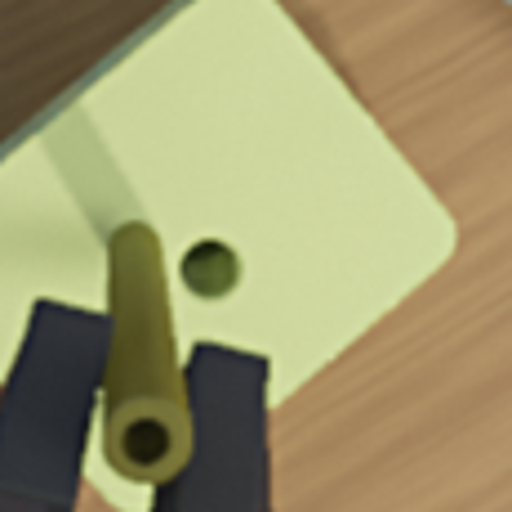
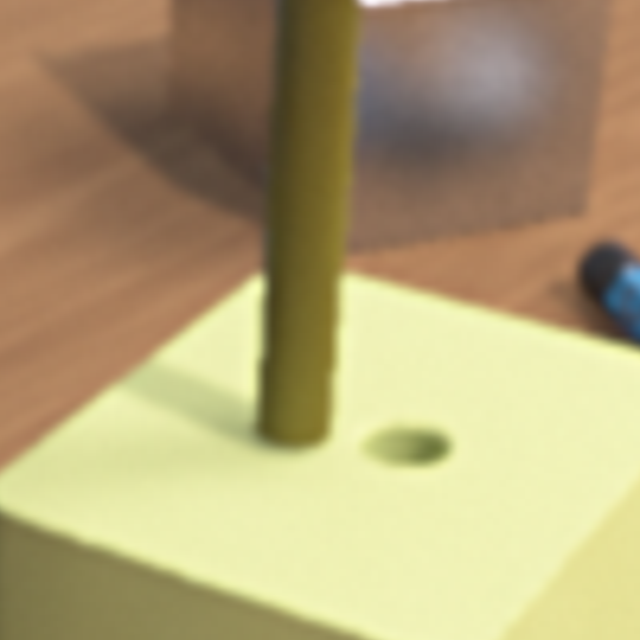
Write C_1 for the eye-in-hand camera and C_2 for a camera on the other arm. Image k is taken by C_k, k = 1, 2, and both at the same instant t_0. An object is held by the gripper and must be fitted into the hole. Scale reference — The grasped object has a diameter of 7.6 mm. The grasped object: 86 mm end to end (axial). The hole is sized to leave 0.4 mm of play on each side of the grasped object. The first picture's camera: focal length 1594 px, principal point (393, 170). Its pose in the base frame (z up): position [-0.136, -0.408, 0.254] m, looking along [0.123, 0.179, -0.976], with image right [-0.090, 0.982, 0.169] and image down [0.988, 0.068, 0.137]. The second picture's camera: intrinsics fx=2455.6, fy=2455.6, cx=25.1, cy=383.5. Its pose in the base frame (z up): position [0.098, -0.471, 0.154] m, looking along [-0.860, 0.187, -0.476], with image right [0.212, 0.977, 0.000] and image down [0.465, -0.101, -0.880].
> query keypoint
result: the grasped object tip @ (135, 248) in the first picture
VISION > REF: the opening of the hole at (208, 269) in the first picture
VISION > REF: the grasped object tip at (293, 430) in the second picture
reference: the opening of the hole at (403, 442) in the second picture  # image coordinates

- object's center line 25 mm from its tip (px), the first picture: (137, 286)
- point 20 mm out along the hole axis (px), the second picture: (419, 252)
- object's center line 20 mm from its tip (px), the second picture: (305, 240)
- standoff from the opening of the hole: 1 mm
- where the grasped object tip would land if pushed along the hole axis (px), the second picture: (293, 440)
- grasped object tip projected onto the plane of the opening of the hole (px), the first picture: (135, 246)
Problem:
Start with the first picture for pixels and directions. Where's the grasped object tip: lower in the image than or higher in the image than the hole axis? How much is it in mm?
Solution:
3 mm higher
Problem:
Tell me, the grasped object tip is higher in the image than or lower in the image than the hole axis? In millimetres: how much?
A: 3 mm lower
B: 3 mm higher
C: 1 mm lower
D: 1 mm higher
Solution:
B
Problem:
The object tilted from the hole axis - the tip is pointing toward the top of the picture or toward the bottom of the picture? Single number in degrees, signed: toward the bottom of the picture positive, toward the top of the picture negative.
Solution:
0
